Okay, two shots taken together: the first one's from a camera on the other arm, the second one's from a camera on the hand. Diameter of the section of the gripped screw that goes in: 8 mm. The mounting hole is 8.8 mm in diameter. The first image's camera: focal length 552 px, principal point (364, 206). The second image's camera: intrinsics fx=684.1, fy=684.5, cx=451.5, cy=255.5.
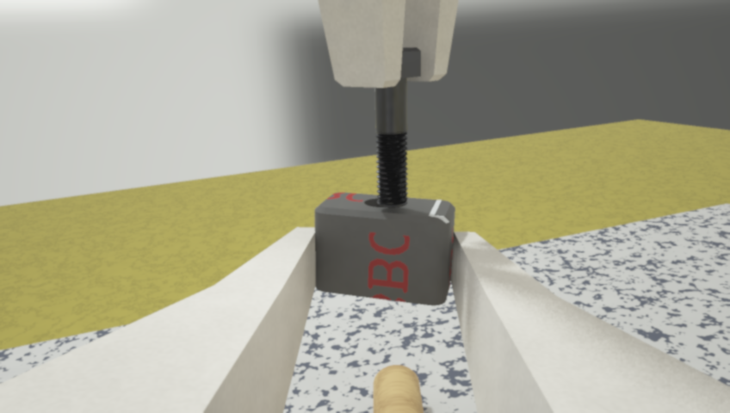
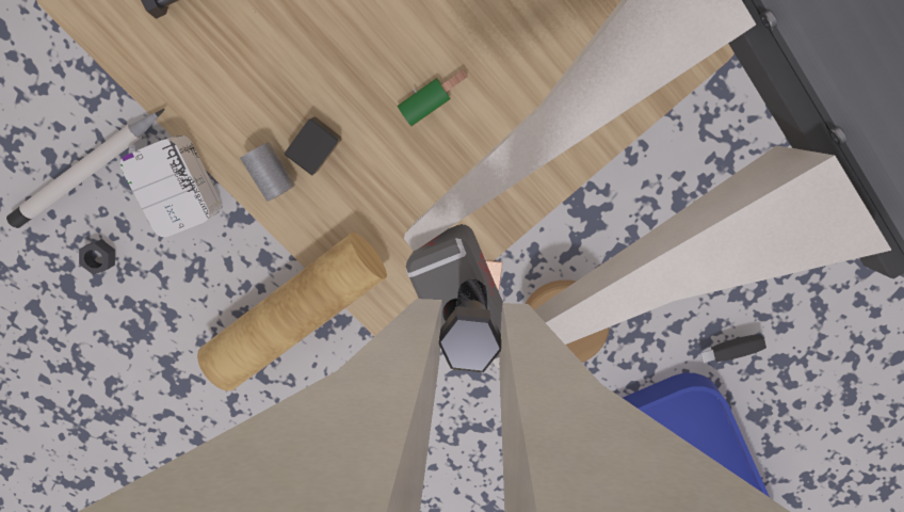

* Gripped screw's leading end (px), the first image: (392, 203)
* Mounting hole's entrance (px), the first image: (380, 202)
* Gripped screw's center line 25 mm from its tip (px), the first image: (391, 104)
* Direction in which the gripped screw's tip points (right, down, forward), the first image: [0.03, 0.96, 0.29]
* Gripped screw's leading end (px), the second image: (472, 292)
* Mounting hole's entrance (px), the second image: (458, 313)
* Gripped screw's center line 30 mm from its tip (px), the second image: (470, 332)
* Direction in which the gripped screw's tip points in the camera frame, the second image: [0.04, -0.25, 0.97]
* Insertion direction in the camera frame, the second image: [0.08, -0.22, 0.97]
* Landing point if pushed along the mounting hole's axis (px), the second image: (472, 290)
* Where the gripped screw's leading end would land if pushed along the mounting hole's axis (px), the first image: (392, 210)
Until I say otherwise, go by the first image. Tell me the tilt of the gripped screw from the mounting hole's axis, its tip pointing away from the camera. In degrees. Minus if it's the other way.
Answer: +1
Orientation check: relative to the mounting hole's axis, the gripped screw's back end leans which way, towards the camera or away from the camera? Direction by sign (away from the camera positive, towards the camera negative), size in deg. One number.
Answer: -1
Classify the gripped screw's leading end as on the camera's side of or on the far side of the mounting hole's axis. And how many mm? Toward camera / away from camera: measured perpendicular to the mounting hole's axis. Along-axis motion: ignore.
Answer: Camera's side, 6.9 mm
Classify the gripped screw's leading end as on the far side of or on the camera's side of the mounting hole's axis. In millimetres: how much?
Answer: Camera's side, 6.9 mm
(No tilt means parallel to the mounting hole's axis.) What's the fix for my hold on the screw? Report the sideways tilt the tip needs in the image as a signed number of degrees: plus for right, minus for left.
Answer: -2°
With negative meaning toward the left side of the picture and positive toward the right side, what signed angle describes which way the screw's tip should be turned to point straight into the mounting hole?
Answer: -2°
